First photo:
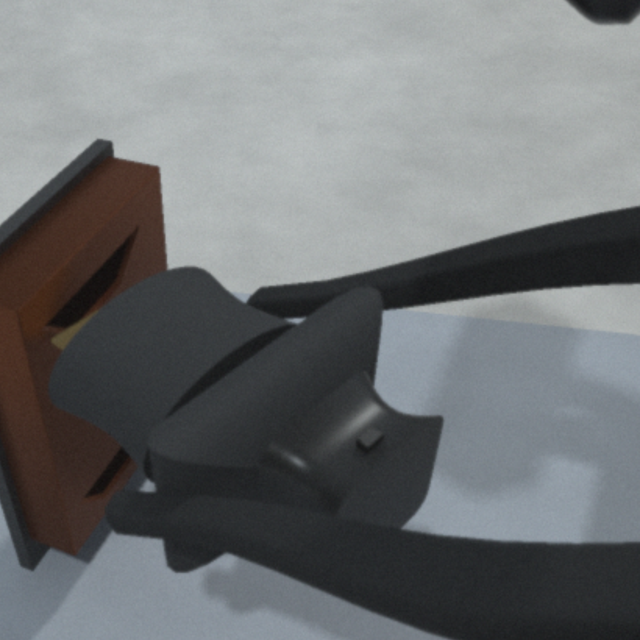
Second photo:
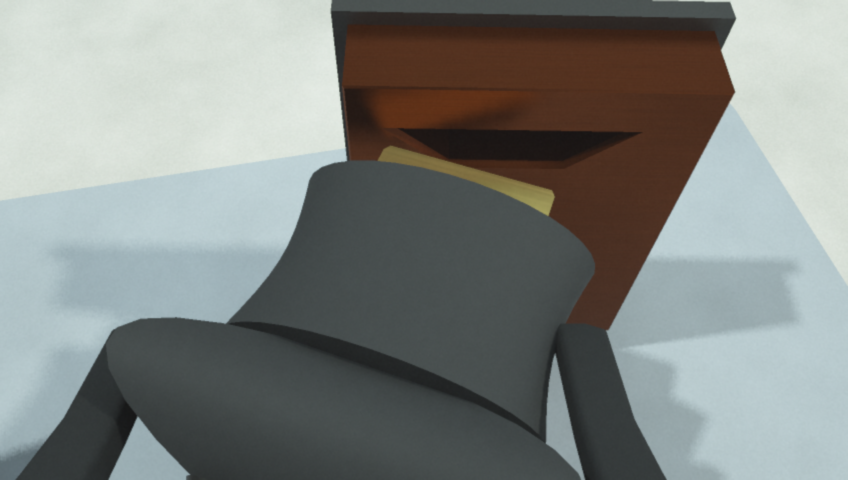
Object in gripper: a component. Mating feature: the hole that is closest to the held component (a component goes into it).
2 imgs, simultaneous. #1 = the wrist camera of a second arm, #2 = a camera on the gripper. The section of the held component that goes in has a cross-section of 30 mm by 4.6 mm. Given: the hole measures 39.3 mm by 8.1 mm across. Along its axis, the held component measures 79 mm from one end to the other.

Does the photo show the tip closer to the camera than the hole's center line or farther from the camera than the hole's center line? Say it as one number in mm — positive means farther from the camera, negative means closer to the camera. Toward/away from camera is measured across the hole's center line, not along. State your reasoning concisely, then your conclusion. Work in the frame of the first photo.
The first photo: tip at [102, 315], hole at [96, 291]
The second photo: tip at [468, 175], hole at [508, 149]
Let g be the gap along the axis, d the offset away from the first photo's camera, and s the offset downward in the first photo
s ≈ 5.0 mm
In the first photo it looks 2.7 mm out along the axis: 0.88 g + 0.47 d - 0.01 s = 2.7
In the second photo it looks -7.1 mm across the axis (right is positive): 0.6 d - 0.8 s = -7.1
Solving: g = 5.9 mm, d = -5.2 mm
So: -5.2
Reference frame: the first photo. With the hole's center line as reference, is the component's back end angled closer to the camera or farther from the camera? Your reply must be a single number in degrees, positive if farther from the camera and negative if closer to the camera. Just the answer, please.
-15
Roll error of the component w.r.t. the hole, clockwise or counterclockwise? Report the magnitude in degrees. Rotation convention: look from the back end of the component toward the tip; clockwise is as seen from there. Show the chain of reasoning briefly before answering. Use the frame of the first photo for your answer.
Across its tip, its midline runs from [55, 345] to [147, 287]
Matched to the hole, that would run from [55, 344] to [147, 288]
So it's rolled about 1° counterclockwise
So: Counterclockwise, 1°
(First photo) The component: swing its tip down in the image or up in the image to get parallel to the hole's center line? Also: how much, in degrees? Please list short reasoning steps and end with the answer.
Tip at [102, 315]
50 mm back along its center line: [265, 424]
If it were straight, that would be at [311, 374]
The difference has a component of 57.7 px down in the image
At about 4.99 px/mm, that's 57.7 / 4.99 = 11.6 mm
Its back end leans asin(11.6 / 50) = 13° that way, so its tip points up in the image
So: Down, 13°
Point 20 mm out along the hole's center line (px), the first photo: [172, 311]
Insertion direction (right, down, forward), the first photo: [-0.89, -0.29, 0.36]
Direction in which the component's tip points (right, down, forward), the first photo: [-0.68, -0.49, 0.55]
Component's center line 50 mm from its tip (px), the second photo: [352, 448]
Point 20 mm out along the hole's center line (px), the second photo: [516, 244]
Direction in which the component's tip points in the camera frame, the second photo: [0.34, -0.78, 0.52]
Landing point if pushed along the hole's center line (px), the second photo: [467, 149]
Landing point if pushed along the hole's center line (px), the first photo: [80, 309]
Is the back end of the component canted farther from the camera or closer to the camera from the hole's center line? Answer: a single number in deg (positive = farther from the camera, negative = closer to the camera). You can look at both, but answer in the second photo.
-3
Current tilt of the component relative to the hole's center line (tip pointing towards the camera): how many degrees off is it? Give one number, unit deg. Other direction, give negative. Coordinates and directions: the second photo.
-3
